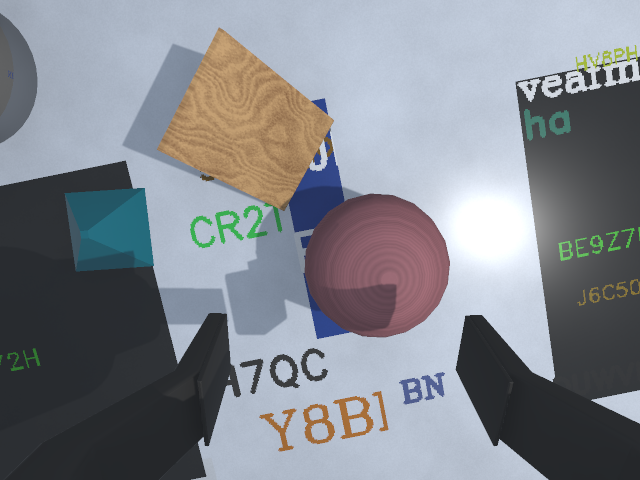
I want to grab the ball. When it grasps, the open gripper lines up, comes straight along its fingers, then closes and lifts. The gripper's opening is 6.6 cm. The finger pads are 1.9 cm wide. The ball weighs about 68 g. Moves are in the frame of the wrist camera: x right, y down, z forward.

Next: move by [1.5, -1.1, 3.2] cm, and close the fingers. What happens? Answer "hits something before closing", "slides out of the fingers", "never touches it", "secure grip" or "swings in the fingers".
slides out of the fingers

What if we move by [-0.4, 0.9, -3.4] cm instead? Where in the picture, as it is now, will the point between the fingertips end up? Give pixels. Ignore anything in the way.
[336, 431]

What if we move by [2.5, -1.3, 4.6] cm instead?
[399, 279]

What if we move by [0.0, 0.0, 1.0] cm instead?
[343, 334]
